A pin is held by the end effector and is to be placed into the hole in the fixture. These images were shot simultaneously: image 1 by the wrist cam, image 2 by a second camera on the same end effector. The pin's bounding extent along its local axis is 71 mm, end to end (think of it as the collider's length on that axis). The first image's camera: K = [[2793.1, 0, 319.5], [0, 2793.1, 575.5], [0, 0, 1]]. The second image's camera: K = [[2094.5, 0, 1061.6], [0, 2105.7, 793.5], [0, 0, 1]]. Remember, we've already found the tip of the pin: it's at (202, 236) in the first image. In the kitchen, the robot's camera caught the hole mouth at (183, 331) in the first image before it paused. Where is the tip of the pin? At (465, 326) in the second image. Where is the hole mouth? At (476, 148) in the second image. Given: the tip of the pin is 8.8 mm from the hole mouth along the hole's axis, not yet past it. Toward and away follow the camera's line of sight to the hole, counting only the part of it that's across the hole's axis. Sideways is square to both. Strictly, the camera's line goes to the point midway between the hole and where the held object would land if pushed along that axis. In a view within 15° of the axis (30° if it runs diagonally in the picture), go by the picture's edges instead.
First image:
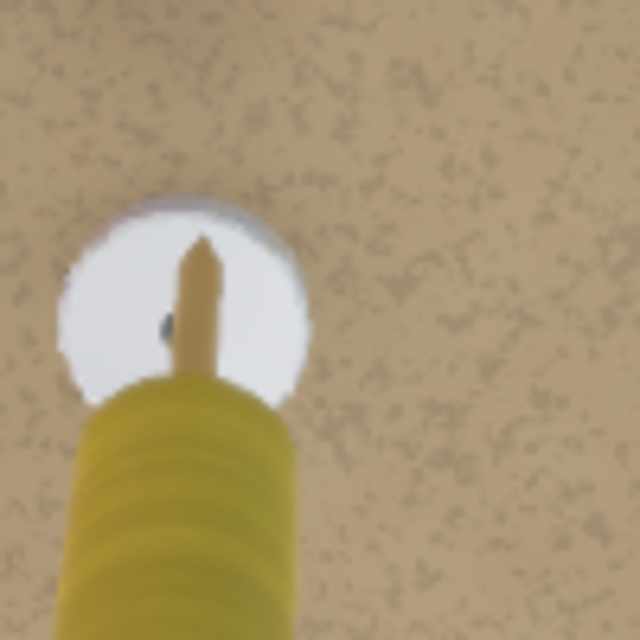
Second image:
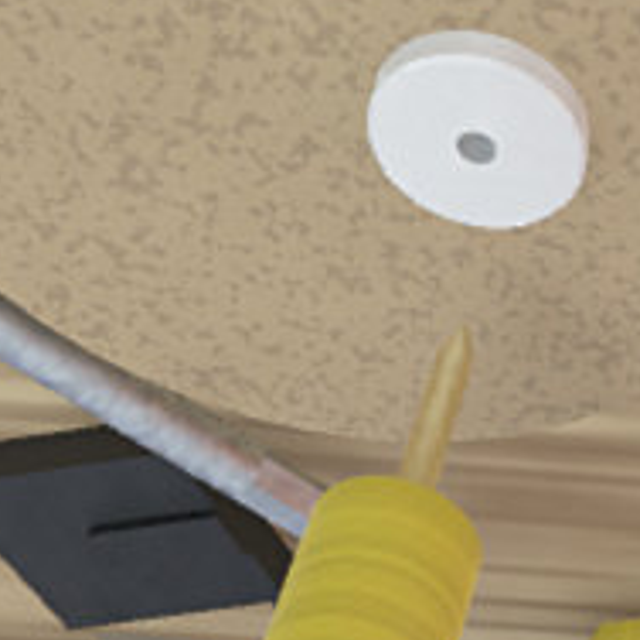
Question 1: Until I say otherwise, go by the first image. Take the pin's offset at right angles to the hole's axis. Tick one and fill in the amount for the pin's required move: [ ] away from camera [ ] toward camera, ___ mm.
Away from camera, 9.9 mm
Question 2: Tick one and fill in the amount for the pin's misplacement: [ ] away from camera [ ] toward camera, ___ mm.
Toward camera, 9.9 mm
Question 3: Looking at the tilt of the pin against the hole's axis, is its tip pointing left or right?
left
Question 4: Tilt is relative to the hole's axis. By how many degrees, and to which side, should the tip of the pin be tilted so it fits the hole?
3° to the right
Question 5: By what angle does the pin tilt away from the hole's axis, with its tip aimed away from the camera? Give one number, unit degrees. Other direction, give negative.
-8
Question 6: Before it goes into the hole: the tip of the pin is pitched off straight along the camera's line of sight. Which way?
Toward the lens
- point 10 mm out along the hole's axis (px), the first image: (172, 393)
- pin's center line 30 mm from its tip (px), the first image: (182, 521)
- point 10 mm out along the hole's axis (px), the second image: (459, 239)
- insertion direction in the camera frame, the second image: [-0.02, -0.83, 0.55]
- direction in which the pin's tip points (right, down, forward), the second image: [0.00, -0.74, 0.67]
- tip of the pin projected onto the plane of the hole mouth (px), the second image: (480, 247)
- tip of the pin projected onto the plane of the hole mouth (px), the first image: (211, 187)
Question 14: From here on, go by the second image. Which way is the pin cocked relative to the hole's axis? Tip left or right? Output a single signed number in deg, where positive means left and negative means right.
-4
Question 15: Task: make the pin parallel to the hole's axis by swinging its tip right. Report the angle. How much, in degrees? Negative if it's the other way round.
-4
